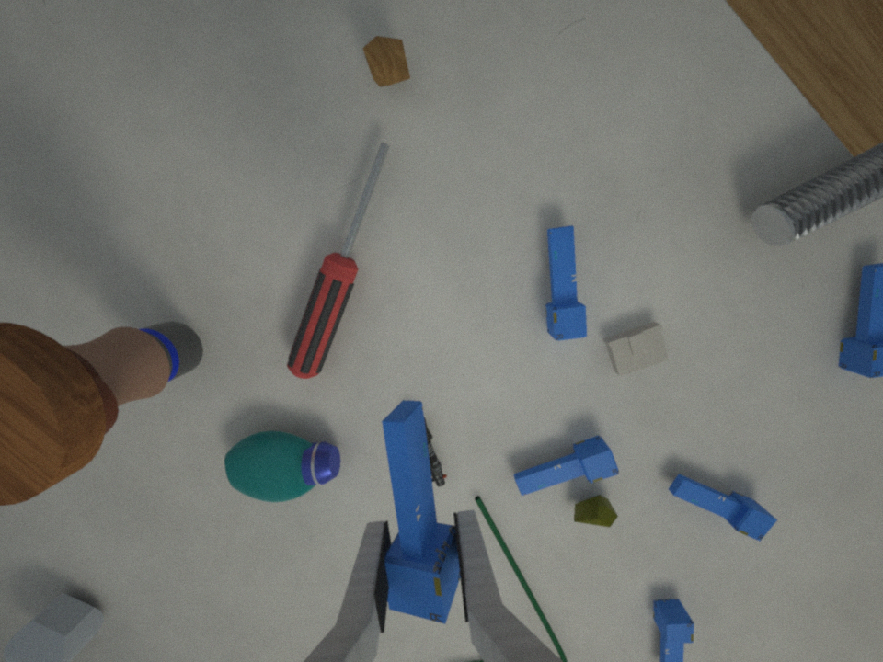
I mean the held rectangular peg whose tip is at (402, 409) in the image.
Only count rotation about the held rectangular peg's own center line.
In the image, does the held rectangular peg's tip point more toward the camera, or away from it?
Toward

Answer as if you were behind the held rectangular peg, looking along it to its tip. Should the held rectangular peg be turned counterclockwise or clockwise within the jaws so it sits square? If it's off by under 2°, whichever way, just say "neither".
Clockwise
